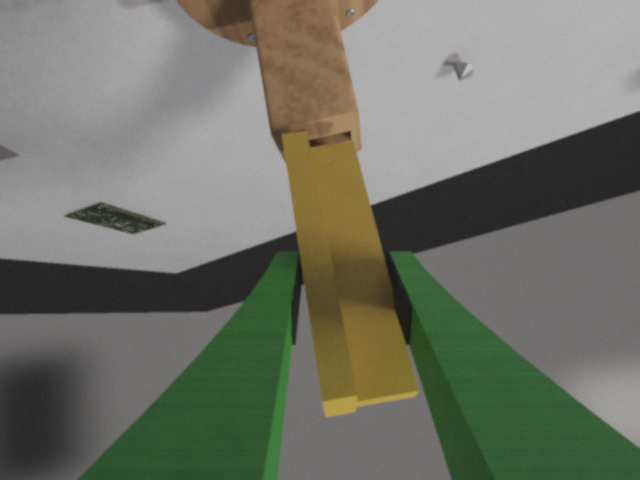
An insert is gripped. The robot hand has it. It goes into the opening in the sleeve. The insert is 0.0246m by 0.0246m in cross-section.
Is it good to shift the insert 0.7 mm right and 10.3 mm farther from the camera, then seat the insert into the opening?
No. Swing the insert's tail end 15 degrees farther from the camera, pivoting on its tip. Twist it 7 degrees counterclockwise, as seen from its tail end. Then make that move, and push it straight in.
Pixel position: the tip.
(319,153)
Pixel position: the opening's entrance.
(319,142)
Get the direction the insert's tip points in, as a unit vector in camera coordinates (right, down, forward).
[-0.16, -0.85, 0.50]
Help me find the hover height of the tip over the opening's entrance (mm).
9.4 mm
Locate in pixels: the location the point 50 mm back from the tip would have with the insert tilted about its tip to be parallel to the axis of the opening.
(346,289)
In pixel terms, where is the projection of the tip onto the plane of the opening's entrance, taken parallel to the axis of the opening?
(315,130)
